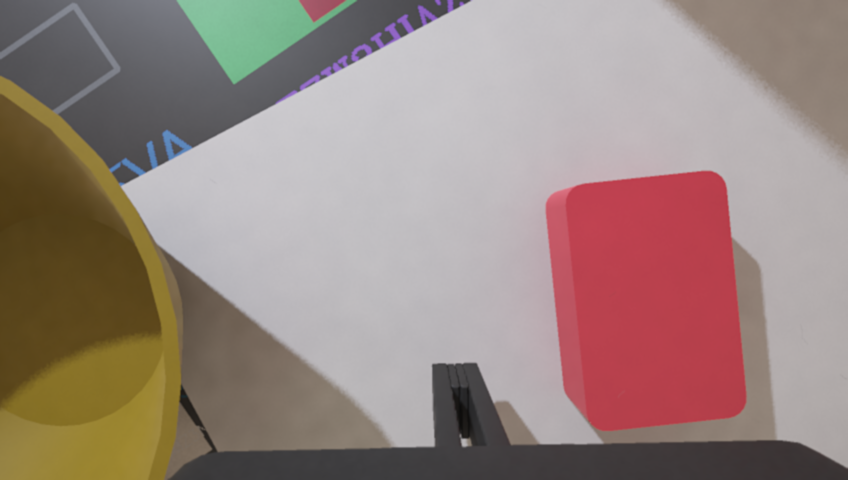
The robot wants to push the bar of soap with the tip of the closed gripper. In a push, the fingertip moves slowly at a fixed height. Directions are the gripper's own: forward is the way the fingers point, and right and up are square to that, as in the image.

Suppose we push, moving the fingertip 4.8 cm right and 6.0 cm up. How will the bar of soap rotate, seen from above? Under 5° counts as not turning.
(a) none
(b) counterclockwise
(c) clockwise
c

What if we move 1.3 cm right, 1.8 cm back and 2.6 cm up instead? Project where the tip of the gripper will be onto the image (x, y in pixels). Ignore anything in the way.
[502, 318]

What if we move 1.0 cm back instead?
[457, 397]

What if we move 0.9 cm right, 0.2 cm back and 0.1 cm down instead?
[482, 391]

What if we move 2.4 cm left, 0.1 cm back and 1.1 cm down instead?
[383, 421]
